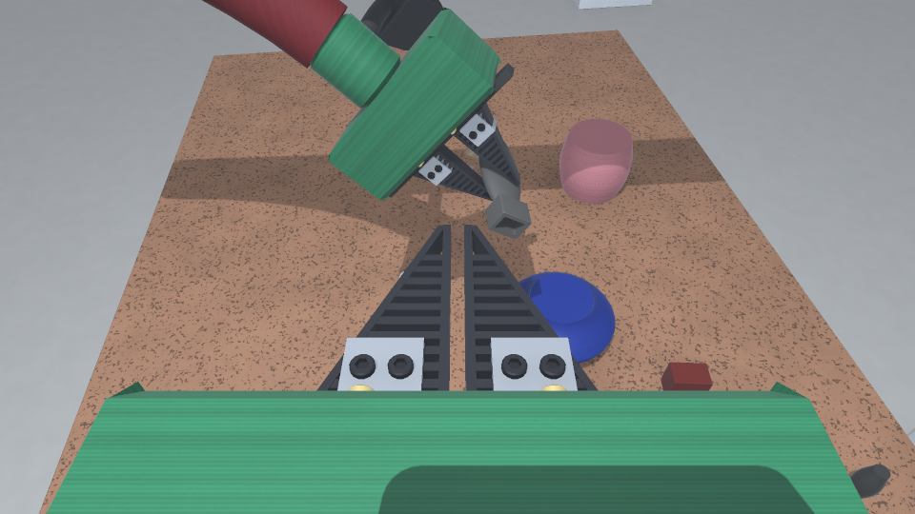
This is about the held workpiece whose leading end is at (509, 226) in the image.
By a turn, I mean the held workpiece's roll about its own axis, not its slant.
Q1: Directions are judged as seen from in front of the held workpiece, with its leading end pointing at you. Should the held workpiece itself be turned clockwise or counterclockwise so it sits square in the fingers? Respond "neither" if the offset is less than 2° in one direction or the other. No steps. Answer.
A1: clockwise
